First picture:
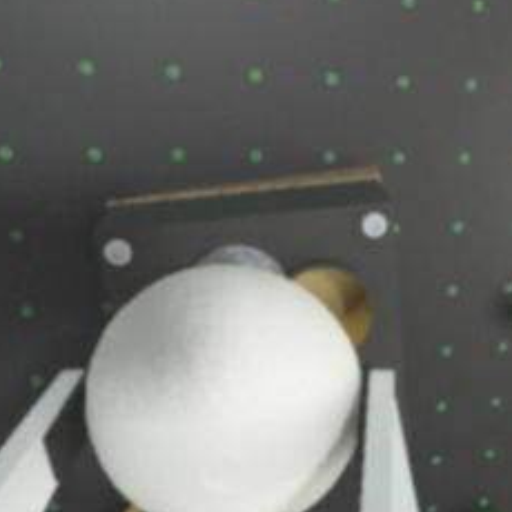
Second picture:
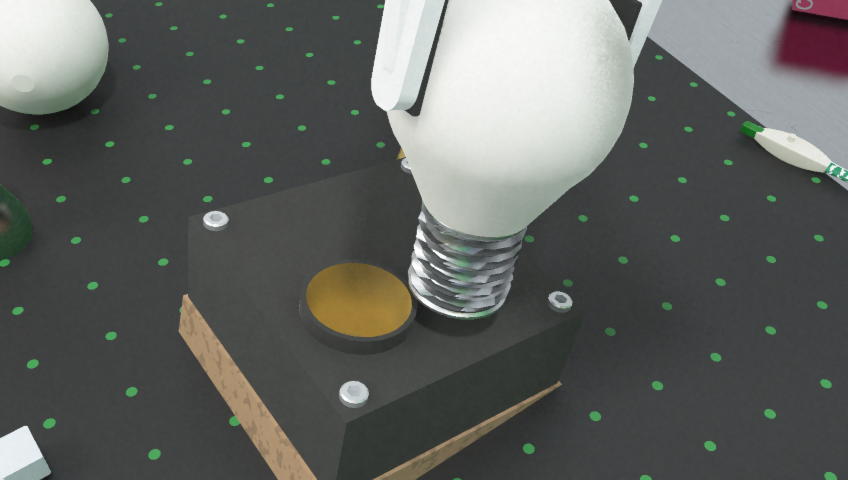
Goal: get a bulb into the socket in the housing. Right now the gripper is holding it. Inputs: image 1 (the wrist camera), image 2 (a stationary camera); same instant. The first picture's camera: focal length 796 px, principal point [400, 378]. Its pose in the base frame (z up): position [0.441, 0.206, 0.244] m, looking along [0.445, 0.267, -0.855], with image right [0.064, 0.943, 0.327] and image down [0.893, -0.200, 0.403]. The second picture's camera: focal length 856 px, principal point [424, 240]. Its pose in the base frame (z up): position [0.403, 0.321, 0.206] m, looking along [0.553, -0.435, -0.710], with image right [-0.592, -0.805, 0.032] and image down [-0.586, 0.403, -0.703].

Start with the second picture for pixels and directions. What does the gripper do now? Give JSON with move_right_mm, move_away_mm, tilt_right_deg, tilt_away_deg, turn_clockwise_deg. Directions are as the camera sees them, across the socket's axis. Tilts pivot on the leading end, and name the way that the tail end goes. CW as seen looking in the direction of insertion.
{"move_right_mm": -23.2, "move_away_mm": -6.9, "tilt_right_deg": 1, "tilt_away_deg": -2, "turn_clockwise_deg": 0}
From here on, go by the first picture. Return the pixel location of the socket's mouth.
[324, 315]
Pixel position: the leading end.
[239, 290]
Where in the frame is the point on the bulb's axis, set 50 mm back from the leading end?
[230, 381]
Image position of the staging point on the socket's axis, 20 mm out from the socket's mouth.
[330, 343]
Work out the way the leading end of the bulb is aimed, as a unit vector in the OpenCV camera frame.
[-0.14, -0.47, 0.87]
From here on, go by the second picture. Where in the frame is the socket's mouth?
[359, 298]
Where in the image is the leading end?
[456, 287]
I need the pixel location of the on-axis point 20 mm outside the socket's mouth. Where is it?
[370, 236]
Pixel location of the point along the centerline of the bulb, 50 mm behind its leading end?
[499, 113]
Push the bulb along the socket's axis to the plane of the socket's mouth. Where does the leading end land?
[453, 300]
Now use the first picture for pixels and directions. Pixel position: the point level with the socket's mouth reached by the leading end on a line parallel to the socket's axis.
[239, 284]
